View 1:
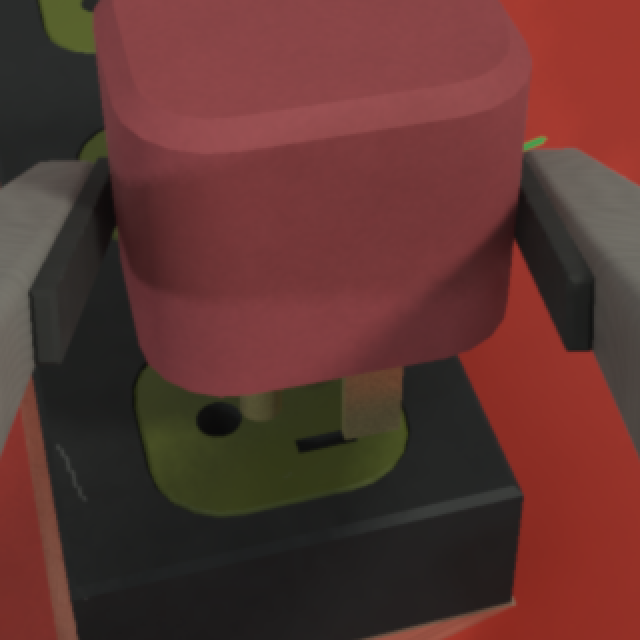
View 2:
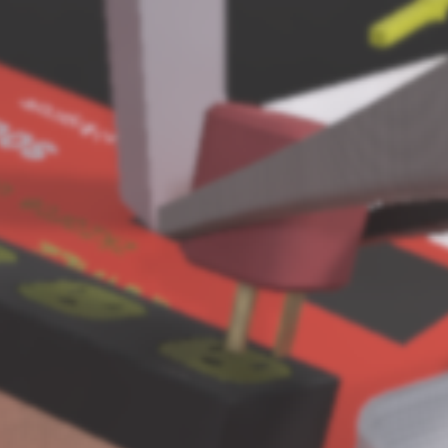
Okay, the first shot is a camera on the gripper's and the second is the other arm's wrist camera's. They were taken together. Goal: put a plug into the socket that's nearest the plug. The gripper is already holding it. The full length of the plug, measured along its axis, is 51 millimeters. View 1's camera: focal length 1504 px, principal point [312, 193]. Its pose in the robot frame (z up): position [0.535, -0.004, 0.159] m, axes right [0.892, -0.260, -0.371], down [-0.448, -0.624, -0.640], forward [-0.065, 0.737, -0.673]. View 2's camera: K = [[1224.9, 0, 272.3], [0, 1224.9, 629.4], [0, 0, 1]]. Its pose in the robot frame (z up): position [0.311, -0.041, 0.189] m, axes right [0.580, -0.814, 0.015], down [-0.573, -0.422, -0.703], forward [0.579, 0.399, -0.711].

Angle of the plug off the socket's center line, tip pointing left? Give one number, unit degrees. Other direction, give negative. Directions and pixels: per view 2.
0

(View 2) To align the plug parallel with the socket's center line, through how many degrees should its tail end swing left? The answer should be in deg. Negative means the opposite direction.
0

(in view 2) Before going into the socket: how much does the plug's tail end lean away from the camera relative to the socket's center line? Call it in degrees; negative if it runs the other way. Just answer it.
+1

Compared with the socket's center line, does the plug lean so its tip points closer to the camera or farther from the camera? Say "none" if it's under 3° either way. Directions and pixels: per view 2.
none

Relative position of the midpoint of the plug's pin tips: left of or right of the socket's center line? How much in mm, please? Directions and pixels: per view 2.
Right, 4 mm

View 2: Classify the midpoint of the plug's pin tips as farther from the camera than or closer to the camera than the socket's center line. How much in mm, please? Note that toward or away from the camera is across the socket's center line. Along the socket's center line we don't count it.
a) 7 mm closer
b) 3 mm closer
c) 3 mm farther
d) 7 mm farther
c

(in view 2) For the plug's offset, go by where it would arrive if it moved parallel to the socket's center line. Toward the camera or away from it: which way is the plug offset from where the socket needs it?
Away

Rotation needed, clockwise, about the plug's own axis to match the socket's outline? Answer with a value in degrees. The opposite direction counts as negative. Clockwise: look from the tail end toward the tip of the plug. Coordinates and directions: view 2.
-1
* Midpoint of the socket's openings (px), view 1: [268, 408]
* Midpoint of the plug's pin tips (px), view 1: [312, 398]
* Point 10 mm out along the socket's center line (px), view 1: [265, 348]
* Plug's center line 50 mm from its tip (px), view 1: [307, 26]
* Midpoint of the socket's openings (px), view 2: [226, 359]
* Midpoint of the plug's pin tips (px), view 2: [247, 349]
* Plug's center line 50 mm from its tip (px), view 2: [296, 126]
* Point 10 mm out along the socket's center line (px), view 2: [235, 317]
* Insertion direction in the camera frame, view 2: [-0.23, 0.86, 0.45]
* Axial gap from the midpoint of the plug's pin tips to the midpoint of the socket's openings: 3 mm
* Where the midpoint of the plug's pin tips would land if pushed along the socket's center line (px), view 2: [245, 360]
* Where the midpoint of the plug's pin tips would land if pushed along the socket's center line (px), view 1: [312, 415]
